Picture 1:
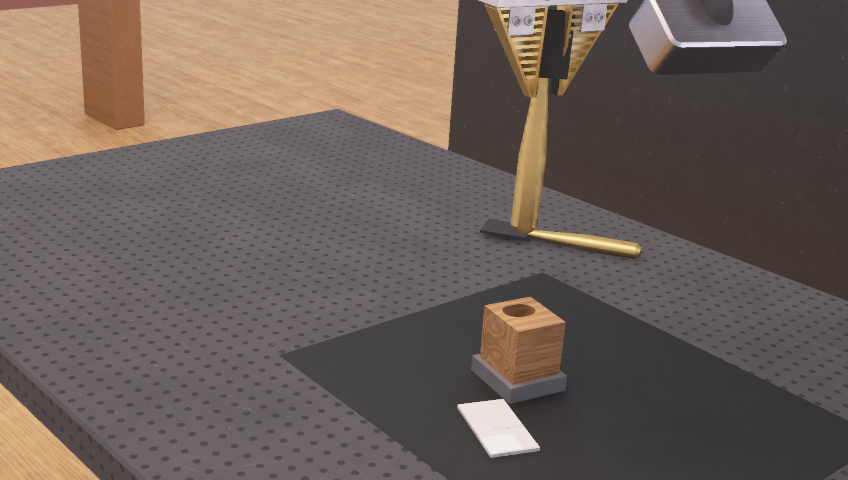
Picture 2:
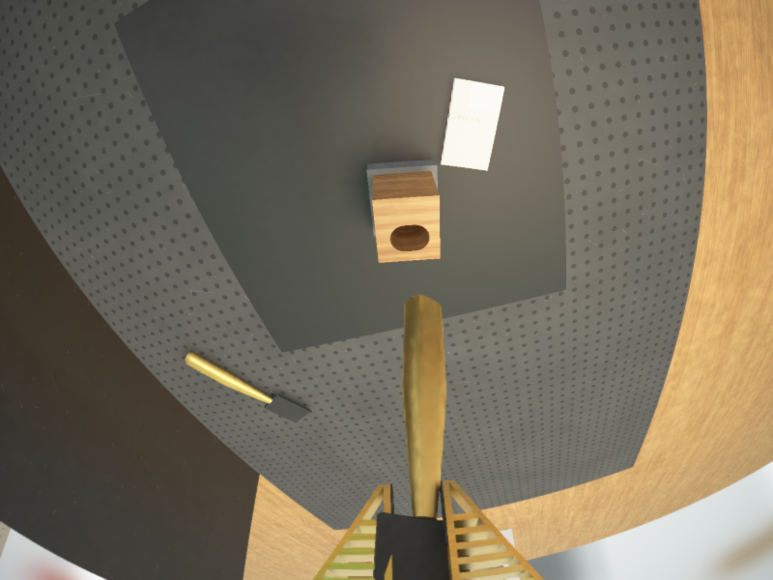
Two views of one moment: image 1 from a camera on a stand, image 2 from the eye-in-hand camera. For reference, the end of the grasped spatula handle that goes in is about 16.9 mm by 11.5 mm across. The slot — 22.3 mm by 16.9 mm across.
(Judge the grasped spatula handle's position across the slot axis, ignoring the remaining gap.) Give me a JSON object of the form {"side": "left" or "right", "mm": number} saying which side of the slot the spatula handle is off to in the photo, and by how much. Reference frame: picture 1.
{"side": "left", "mm": 2}

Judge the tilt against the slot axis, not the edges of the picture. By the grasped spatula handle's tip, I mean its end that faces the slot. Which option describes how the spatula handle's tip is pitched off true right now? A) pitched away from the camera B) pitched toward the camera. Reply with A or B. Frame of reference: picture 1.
B
